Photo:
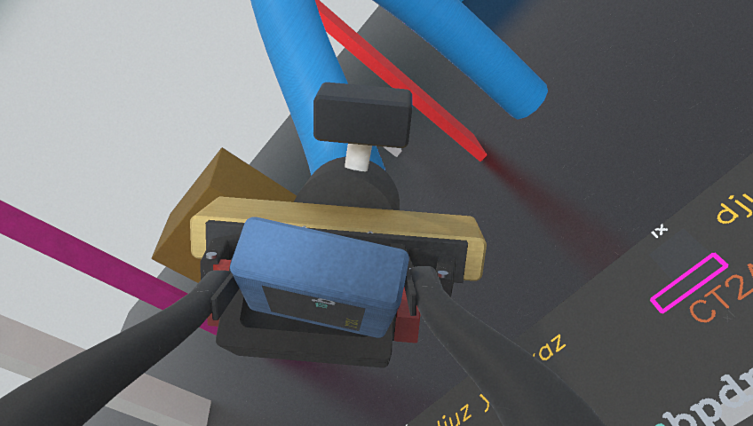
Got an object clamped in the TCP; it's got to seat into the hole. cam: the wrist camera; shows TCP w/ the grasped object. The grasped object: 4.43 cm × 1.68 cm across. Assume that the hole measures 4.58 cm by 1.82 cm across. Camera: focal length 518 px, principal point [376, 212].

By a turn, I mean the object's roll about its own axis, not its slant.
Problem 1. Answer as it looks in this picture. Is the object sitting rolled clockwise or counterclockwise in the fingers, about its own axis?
clockwise
